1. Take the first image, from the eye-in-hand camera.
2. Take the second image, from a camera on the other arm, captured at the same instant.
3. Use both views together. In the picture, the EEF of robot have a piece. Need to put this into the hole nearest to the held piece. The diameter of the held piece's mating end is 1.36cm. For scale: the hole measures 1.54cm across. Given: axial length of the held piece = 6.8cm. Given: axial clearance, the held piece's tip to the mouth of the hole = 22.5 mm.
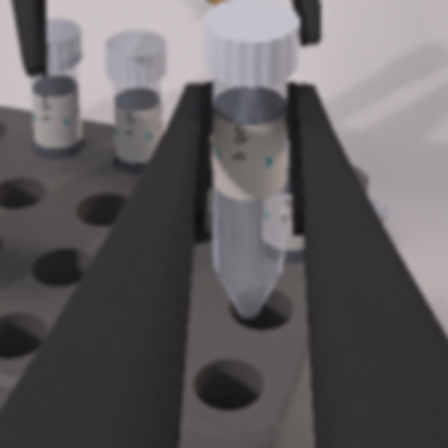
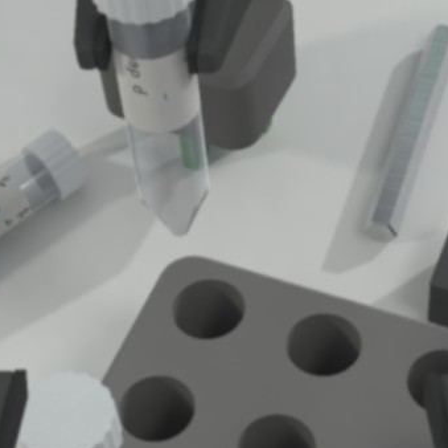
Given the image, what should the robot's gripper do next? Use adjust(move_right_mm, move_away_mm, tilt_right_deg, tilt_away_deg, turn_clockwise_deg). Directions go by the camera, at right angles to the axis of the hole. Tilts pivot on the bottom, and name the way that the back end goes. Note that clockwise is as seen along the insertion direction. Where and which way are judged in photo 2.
adjust(3.1, -3.8, -1, -2, 0)
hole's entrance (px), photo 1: [228, 384]
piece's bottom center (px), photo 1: [248, 312]
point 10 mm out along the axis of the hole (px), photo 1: [228, 348]
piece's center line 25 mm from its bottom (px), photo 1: [249, 215]
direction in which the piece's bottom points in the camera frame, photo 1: [-0.01, 0.89, 0.46]
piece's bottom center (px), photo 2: [180, 230]
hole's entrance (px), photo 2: [208, 308]
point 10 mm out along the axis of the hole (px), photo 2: [204, 280]
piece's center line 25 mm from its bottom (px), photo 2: [166, 140]
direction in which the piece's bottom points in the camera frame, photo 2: [0.07, 0.62, 0.78]
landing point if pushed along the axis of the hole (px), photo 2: [191, 296]
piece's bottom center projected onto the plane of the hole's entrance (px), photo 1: [247, 394]
